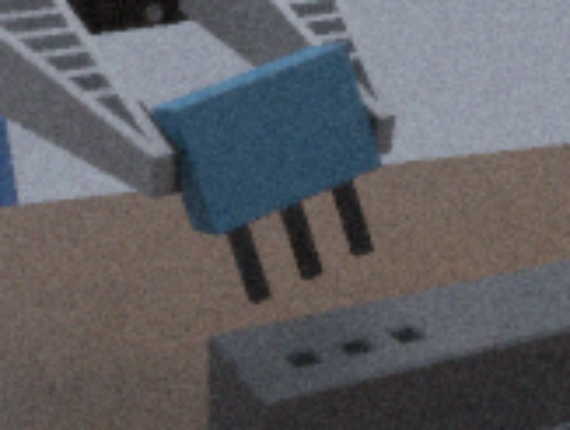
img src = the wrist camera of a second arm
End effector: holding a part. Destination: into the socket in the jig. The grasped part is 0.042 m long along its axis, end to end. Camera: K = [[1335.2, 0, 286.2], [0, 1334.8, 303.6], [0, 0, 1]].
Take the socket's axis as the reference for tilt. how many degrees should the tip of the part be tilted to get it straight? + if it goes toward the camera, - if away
-9°

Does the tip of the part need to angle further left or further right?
Further left

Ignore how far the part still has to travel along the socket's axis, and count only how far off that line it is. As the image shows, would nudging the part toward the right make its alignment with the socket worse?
No
